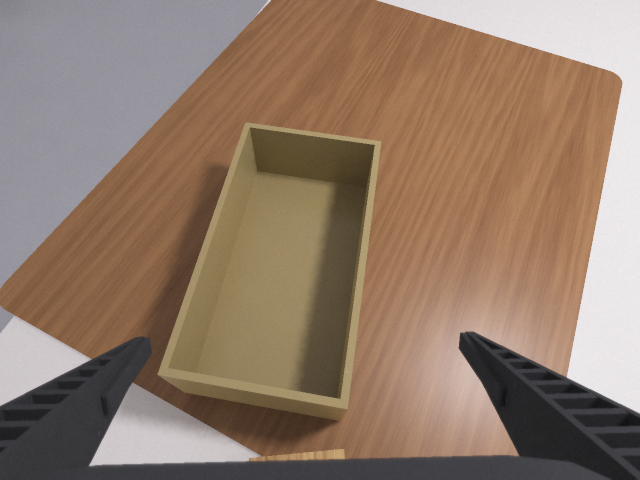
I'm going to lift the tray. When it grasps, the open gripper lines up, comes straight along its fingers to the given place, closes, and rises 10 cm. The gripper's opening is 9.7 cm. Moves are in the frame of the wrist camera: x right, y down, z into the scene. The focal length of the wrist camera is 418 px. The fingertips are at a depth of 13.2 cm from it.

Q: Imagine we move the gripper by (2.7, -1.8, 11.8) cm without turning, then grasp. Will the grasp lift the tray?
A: Yes
